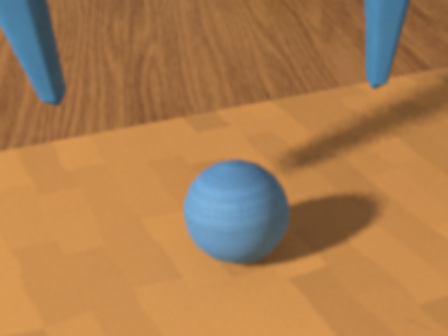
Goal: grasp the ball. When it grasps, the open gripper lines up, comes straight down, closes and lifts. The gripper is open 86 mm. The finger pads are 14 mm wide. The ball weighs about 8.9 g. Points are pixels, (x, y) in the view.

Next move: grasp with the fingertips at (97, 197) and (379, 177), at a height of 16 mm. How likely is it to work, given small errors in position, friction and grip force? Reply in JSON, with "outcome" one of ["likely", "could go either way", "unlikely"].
{"outcome": "could go either way"}
